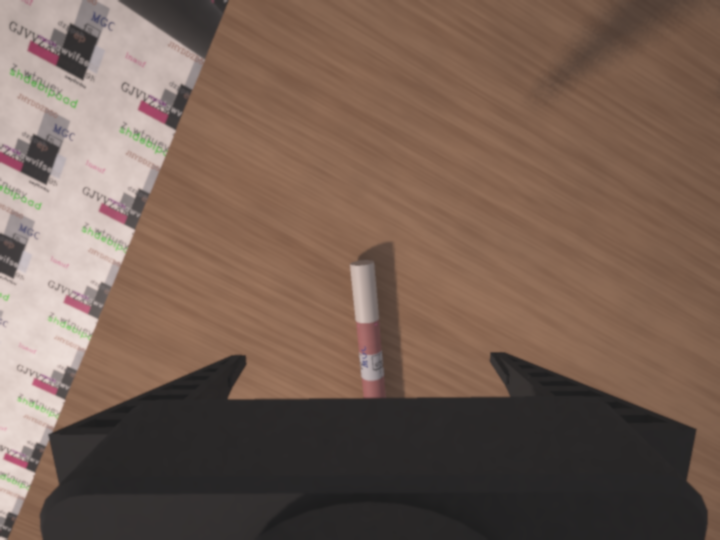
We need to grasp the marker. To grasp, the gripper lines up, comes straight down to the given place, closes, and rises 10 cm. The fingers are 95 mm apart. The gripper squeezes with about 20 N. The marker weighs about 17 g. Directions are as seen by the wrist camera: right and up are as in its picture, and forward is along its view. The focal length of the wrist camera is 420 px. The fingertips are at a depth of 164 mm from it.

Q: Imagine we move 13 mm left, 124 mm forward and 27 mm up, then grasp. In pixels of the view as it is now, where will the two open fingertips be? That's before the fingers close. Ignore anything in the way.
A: [276, 281] and [414, 279]

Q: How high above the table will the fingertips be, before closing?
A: 5 mm

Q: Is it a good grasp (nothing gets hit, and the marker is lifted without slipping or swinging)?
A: Yes

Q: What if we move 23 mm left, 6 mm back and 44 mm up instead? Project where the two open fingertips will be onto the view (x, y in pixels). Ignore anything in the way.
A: [183, 247] and [434, 244]

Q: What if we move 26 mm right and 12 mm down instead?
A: [313, 390] and [556, 388]

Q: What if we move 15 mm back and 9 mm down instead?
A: [235, 394] and [502, 391]

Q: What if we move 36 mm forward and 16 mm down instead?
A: [267, 377] and [465, 375]

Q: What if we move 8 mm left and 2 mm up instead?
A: [227, 355] and [470, 352]

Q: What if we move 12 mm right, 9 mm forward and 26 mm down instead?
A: [281, 418] and [511, 416]

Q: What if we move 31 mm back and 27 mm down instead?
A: [220, 464] and [520, 462]

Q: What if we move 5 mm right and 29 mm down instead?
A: [260, 432] and [503, 430]
